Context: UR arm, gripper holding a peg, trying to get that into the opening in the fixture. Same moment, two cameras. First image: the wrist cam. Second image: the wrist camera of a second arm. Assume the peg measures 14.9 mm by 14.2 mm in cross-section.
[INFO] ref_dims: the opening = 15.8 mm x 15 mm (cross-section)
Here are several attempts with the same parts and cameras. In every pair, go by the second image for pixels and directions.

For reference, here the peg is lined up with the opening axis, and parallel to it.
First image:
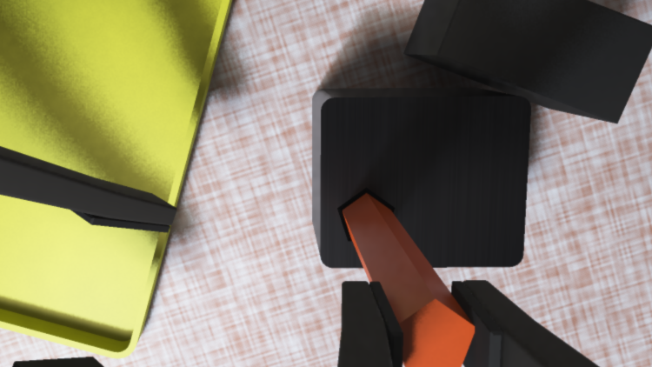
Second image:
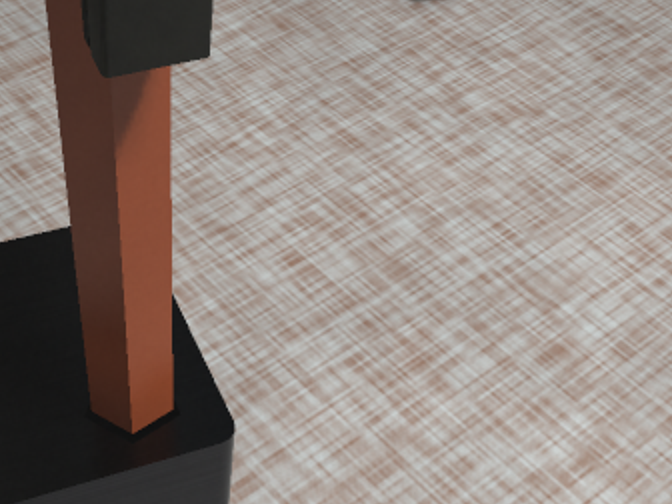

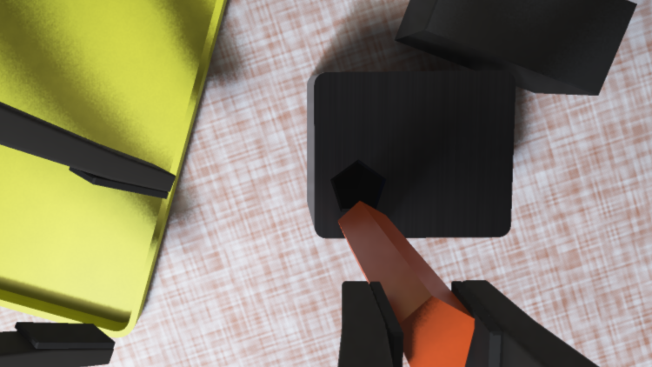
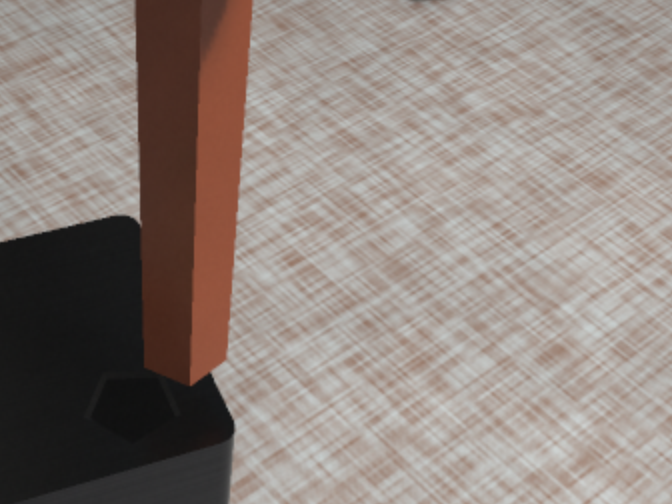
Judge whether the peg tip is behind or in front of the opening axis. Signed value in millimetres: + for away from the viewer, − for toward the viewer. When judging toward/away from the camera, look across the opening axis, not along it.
3.4
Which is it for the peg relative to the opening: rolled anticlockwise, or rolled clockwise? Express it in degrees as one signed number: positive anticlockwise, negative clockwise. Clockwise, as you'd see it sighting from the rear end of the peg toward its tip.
6
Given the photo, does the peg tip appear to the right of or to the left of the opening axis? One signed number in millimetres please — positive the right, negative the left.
9.6
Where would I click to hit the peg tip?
[183, 353]
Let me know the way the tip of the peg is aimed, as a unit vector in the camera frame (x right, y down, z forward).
[-0.04, 0.56, 0.82]
